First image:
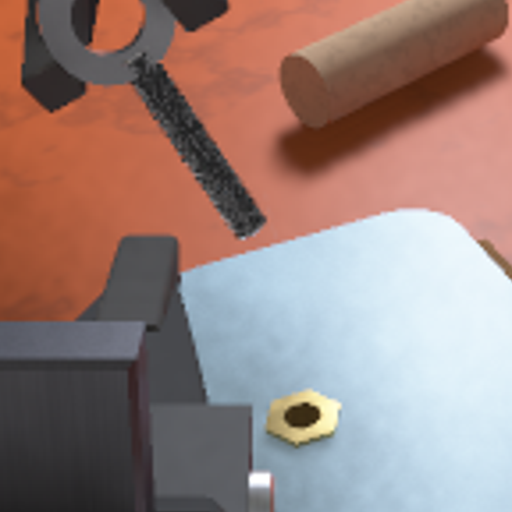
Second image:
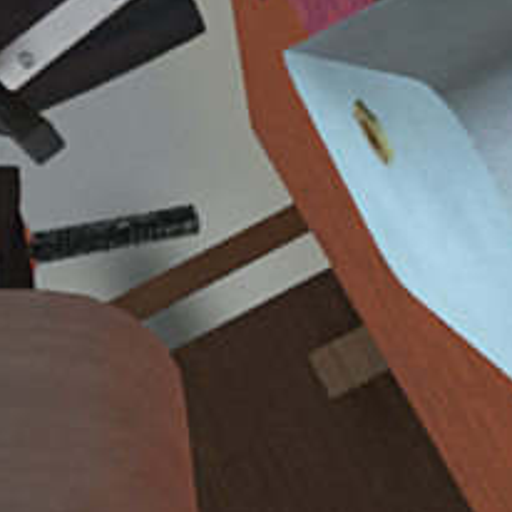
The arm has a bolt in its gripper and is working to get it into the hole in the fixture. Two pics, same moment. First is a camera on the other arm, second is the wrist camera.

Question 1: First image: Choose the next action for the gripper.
Tilt the bolt's back end 25 degrees to the right and 11 degrees nearer to the camera, pivoting on its tip. Move the bolt 4 mm to the right and 5 mm nearer to the camera. Then push it straight in.
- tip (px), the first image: (251, 229)
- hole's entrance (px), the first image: (302, 415)
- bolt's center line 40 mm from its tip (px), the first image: (105, 14)
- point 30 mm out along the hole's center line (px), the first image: (285, 275)
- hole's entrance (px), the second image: (370, 134)
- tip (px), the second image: (194, 219)
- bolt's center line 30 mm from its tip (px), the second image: (34, 248)
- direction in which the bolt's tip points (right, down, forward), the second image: [0.95, -0.14, 0.29]
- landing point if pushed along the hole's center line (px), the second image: (372, 124)
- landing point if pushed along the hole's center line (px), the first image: (275, 400)
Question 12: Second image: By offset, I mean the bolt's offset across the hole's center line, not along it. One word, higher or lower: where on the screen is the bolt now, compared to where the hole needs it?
higher
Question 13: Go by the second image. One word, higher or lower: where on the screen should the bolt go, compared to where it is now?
lower
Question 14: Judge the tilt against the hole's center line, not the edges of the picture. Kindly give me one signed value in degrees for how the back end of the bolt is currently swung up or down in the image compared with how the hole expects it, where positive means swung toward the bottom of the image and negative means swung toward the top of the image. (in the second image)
-16°
